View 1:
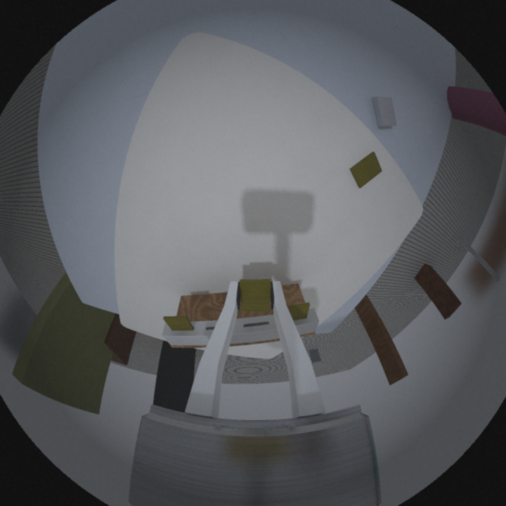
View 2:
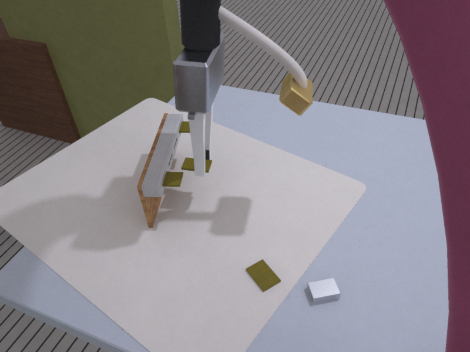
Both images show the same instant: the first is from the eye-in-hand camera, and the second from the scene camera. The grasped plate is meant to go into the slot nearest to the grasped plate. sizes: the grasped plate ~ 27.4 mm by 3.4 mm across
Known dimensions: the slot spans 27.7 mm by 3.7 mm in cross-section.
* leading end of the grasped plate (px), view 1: [255, 310]
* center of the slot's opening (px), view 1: [256, 324]
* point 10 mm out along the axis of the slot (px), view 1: [255, 319]
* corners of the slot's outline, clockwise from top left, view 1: [243, 324], [268, 321], [269, 324], [243, 327]
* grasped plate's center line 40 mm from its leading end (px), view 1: [255, 280]
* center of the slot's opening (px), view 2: [170, 159]
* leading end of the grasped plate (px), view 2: [183, 163]
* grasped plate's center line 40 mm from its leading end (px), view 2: [210, 166]
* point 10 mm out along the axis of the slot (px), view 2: [177, 160]
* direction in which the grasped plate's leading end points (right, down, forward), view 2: [-0.99, -0.12, 0.10]
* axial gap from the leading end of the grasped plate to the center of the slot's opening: 19.0 mm
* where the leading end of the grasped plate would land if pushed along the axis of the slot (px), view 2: [170, 163]
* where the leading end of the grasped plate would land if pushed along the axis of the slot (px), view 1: [256, 319]
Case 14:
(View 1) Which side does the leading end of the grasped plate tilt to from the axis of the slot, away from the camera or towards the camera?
towards
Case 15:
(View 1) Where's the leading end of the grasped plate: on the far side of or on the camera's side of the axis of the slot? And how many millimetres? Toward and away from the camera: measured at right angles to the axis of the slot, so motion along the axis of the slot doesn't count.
far side, 5.4 mm
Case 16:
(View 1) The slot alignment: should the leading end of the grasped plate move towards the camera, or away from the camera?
towards
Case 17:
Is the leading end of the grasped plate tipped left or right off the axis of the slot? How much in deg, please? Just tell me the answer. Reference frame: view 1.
left, 4 degrees
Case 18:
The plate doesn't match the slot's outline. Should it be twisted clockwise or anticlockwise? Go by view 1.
anticlockwise
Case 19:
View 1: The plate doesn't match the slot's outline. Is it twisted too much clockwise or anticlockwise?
clockwise
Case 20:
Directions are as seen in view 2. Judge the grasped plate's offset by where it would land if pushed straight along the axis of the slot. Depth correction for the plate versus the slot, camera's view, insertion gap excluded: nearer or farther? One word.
nearer
